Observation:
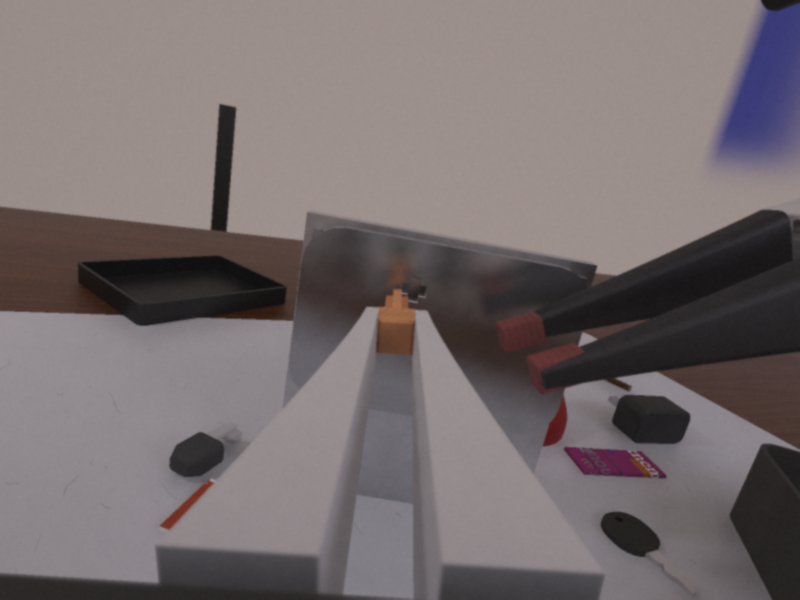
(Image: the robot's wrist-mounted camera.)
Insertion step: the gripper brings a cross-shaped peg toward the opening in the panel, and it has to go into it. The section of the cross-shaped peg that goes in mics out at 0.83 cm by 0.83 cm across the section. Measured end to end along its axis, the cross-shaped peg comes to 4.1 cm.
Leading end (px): (396, 299)
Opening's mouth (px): (414, 289)
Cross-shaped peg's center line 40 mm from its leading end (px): (395, 336)
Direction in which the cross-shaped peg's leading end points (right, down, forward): [0.01, -0.28, 0.96]
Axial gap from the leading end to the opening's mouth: 3.8 mm
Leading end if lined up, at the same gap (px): (414, 292)
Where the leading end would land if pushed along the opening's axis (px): (397, 297)

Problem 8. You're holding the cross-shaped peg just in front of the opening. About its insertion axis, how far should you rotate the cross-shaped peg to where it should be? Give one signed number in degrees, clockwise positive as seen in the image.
+6.6°

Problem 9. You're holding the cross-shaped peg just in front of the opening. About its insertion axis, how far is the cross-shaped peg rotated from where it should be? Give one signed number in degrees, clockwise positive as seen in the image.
-6.6°

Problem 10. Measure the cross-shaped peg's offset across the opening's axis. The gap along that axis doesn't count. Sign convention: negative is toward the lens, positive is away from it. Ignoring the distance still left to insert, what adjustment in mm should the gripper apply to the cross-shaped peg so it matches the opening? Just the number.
-3.0

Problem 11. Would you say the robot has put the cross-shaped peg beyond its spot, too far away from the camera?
Yes

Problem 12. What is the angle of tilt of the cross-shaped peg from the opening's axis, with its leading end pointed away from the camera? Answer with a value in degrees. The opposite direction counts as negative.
-0.1
